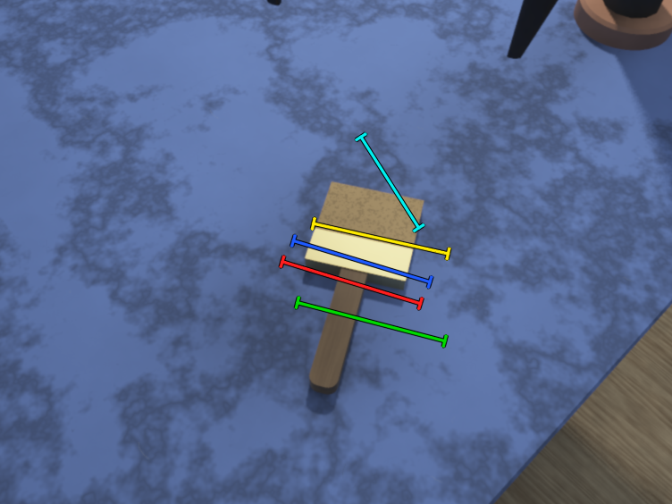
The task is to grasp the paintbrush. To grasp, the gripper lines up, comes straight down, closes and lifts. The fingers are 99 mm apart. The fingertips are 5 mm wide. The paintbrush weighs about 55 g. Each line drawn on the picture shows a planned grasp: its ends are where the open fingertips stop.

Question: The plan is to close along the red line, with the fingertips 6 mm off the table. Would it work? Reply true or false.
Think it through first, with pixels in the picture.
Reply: Open fingertips: [282, 261] and [420, 303]
Way in: clear.
The fingers overlap it by 6 mm from their tips.
Width at the pads: 17 mm
Once gripped, the pads press on it head-on.
Weight: about 55 g
Center of mass: [358, 260], 18 mm horizontally from the middle of where it's gripped
The pads can hold that.
Answer: true
